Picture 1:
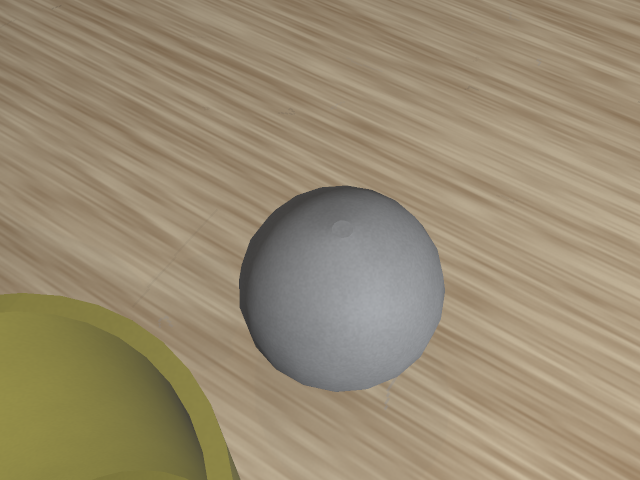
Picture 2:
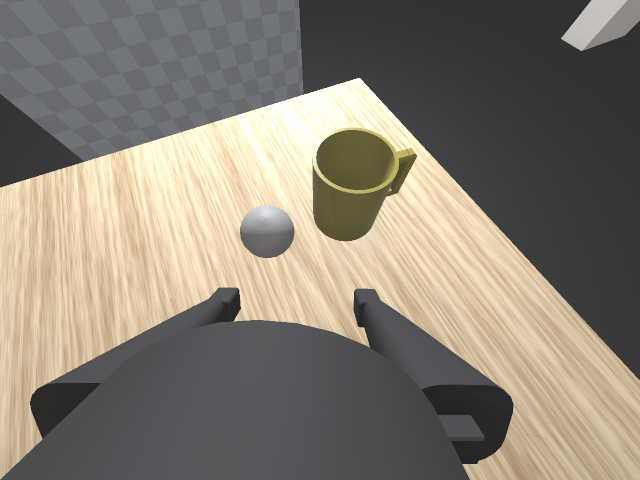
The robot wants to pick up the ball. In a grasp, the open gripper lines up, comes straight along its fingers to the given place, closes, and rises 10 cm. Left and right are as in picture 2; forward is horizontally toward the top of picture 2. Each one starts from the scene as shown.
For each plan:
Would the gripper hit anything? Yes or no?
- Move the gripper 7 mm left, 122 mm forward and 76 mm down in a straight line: Yes
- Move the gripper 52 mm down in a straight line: No
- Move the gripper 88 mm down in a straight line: No
